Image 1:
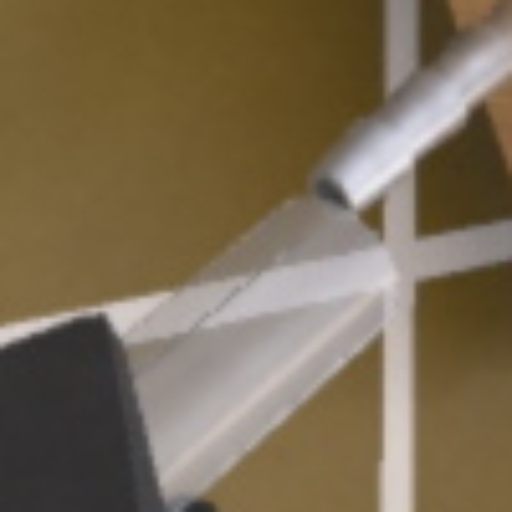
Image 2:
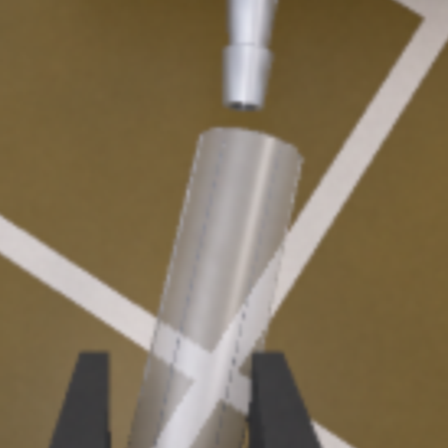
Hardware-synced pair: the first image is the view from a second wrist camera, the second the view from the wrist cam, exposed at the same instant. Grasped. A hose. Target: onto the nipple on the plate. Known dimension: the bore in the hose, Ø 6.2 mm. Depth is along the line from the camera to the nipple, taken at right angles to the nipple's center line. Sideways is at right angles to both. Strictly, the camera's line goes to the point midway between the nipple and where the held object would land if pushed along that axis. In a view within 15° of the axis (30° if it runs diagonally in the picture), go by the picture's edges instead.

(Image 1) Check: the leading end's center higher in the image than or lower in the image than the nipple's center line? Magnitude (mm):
3.9 mm lower
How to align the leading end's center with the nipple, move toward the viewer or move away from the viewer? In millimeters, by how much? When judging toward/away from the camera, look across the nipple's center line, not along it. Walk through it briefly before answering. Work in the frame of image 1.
Image 1: leading end at (336, 263), nipple at (330, 195)
Image 2: leading end at (251, 146), nipple at (243, 106)
Let g be the gap along the axis, d the offset away from image 1's camera, and s the offset downward in image 1
s ≈ 3.9 mm
In image 1 it looks 3.0 mm out along the axis: 0.86 g + 0.52 d - 0.01 s = 3.0
In image 2 it looks 1.3 mm across the axis (right is positive): 0.58 d + 0.81 s = 1.3
Solving: g = 5.5 mm, d = -3.2 mm
=> 3.2 mm away
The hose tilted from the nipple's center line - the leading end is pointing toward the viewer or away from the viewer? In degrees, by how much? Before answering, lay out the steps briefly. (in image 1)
If it were straight, the hose would be seen about 60° from end-on
It's seen about 50° from end-on
Its rear end leans 60 - 50 = 10° toward the viewer, so its leading end points away from the viewer
=> 10° away
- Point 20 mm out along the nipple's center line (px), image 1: (151, 356)
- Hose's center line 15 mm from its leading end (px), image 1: (210, 371)
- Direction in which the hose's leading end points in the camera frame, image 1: [0.67, -0.42, 0.62]
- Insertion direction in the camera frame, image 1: [0.70, -0.52, 0.48]
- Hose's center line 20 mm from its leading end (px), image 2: (211, 324)
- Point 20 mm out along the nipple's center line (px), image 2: (227, 284)
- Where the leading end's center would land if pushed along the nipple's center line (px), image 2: (255, 97)
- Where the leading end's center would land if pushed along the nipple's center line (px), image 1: (383, 219)
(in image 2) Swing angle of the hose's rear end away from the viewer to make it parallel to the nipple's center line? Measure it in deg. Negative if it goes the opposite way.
7
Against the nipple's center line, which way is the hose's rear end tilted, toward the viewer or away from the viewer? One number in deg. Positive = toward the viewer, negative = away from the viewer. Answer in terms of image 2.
7
